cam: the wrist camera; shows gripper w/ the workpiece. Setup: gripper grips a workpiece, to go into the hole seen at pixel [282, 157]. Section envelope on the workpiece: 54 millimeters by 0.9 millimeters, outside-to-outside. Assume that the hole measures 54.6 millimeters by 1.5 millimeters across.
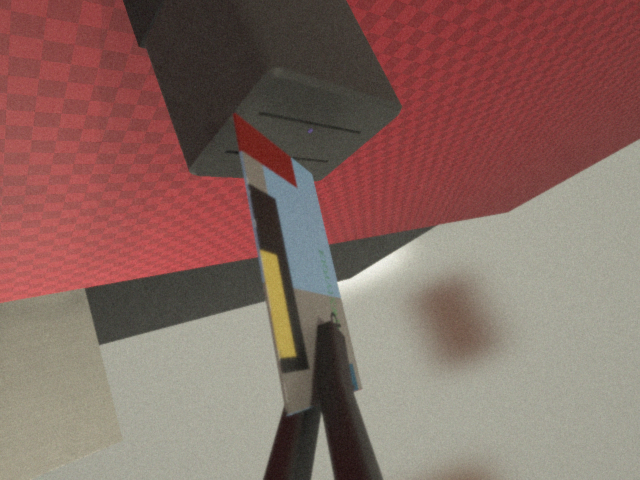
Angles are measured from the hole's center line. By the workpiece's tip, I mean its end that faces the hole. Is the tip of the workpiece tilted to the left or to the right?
The tip is tilted to the right.
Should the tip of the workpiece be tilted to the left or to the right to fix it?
The tip should be tilted to the left.
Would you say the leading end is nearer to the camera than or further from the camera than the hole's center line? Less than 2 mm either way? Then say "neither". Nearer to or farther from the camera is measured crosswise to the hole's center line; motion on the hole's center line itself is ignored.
nearer
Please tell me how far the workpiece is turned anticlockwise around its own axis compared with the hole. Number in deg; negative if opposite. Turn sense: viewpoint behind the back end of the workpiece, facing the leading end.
-22
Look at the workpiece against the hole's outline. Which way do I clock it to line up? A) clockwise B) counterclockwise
B
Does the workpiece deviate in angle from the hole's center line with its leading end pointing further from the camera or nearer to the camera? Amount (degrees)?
3° further
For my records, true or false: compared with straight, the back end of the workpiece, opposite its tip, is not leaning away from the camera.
True
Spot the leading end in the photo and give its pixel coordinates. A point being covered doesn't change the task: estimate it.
(278, 148)
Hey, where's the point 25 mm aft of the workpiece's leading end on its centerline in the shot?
(292, 211)
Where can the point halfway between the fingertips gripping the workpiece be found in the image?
(319, 336)
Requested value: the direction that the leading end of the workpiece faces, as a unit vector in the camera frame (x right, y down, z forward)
[-0.21, -0.93, 0.31]
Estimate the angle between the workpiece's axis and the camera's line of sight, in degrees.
59
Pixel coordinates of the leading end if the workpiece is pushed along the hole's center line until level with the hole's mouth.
(273, 135)
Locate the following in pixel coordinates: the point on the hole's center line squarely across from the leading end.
(287, 168)
